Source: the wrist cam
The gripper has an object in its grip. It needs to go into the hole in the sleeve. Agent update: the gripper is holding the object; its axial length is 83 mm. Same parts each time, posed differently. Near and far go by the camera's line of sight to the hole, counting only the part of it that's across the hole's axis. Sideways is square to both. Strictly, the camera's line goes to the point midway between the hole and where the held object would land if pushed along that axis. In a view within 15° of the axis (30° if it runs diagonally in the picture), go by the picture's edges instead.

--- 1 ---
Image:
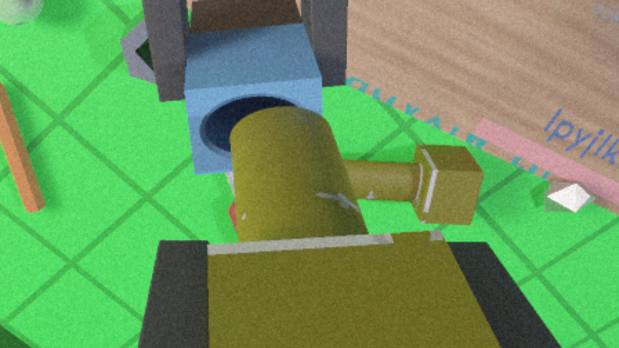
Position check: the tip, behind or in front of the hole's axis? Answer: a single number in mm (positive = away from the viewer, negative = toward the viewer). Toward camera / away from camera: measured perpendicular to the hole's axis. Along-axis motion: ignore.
2
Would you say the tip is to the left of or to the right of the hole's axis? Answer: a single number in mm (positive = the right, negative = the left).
5
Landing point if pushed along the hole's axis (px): [280, 135]
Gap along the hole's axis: 0 mm

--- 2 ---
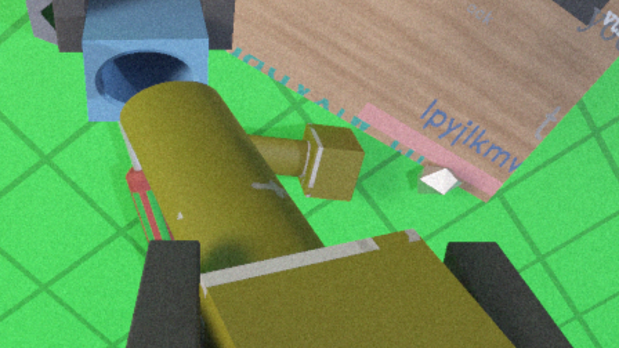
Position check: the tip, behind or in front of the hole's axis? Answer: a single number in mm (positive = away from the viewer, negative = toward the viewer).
-3
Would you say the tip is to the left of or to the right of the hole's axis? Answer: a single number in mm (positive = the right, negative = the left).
5
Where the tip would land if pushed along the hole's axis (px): [167, 66]
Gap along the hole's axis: 22 mm

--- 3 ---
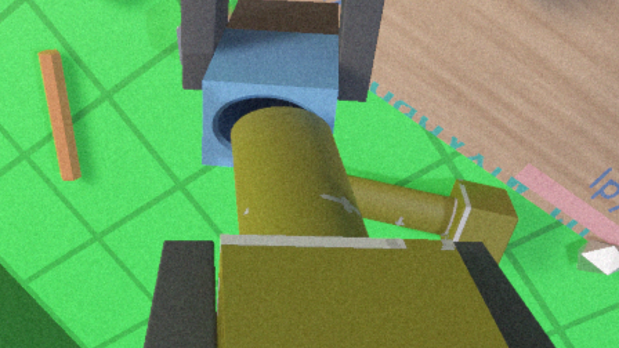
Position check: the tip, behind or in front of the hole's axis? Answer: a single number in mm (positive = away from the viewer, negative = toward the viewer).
0
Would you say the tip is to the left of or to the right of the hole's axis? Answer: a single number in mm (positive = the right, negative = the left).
3
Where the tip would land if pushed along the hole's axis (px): [282, 131]
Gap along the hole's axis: 2 mm

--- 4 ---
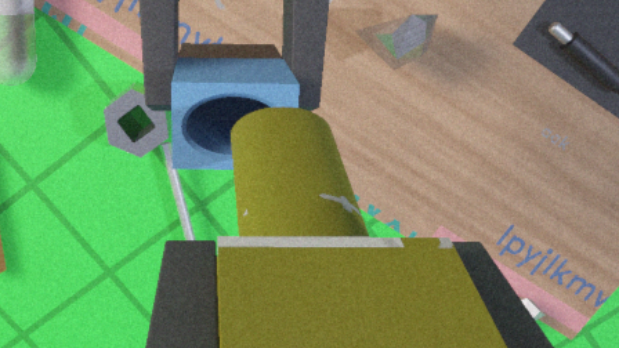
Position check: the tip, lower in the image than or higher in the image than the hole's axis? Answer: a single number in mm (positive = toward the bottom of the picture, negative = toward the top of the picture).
-1
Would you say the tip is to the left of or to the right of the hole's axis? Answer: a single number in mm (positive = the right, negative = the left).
9
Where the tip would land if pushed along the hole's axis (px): [277, 124]
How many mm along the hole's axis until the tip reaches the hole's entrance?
Hard to tell from nearly end-on: roughly 0 to 15 mm. A look from the side would help.

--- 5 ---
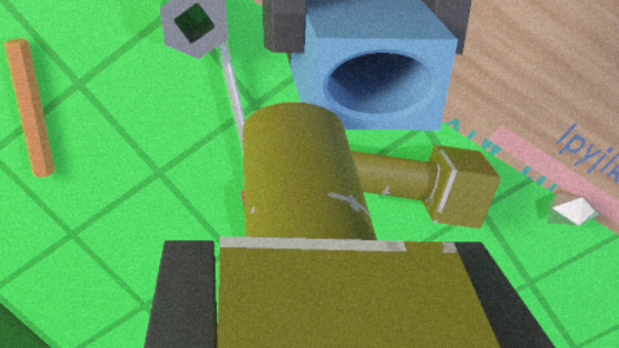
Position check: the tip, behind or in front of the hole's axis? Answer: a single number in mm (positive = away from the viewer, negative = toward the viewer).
1
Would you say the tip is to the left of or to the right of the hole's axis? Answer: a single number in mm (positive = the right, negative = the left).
-19
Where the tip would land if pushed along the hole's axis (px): [292, 127]
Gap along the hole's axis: 2 mm

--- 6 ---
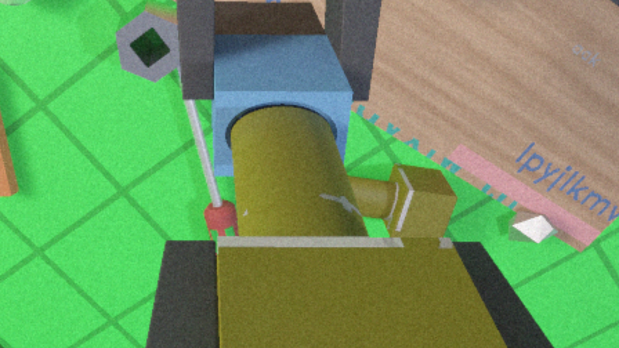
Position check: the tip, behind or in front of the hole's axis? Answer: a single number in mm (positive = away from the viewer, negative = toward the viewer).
0
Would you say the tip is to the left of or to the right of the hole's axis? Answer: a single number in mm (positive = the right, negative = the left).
0
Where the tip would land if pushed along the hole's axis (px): [281, 135]
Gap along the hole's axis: 0 mm

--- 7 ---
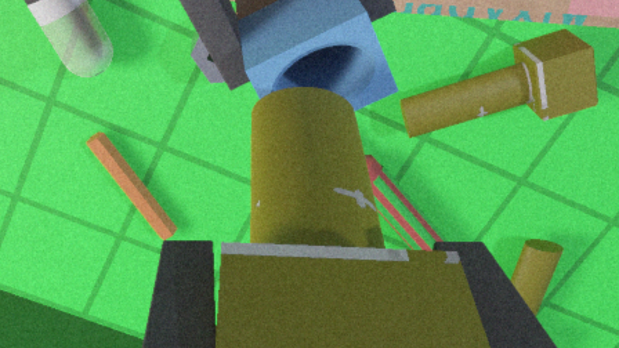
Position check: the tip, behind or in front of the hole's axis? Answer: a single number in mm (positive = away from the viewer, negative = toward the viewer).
1
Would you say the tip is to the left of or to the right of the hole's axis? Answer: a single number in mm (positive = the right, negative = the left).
-6
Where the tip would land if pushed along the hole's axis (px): [296, 94]
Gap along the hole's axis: 11 mm

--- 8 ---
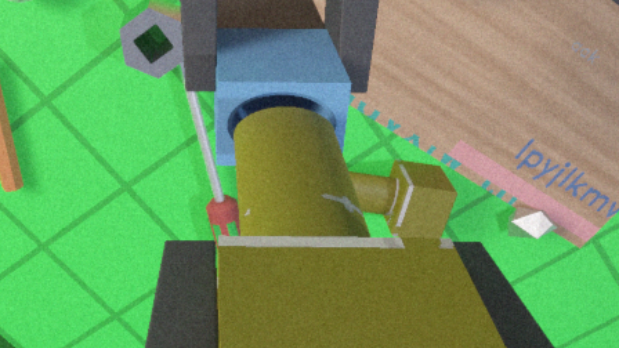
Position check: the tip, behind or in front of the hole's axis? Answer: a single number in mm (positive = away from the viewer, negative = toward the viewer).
0
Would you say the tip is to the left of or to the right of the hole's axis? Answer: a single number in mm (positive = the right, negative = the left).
0
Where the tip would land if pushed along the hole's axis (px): [282, 125]
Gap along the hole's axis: 5 mm
